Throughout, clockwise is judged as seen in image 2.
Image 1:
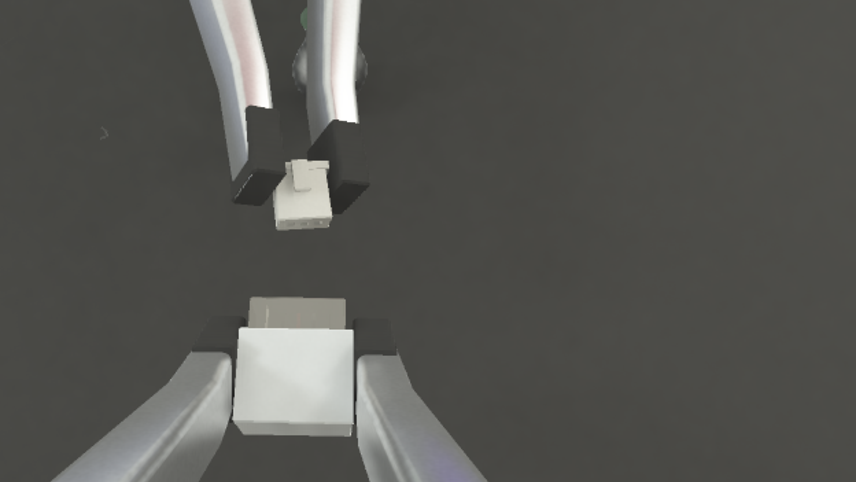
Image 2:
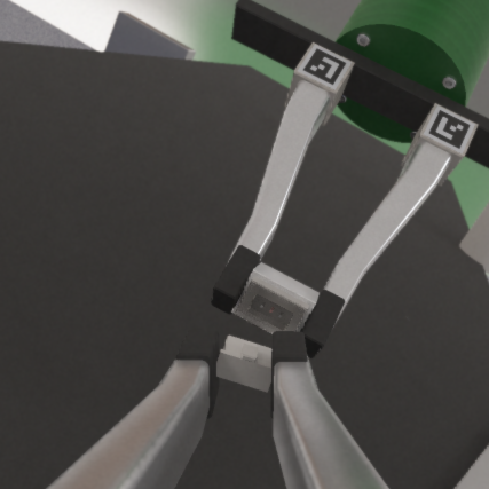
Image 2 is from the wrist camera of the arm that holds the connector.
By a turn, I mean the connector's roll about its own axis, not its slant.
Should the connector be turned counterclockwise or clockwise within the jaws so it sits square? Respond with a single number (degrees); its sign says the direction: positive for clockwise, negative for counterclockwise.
-18

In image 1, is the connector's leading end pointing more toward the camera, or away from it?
toward

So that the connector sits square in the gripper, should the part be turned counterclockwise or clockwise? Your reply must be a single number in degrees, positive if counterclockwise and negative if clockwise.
+18
